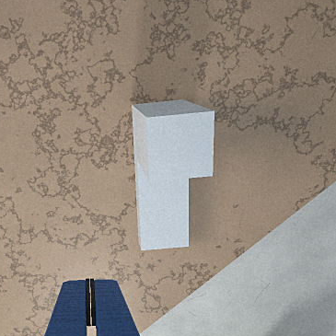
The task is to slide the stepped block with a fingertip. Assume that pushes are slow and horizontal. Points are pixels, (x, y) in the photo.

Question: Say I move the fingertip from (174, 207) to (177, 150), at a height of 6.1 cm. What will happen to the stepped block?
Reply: It slides along with almost no turn.
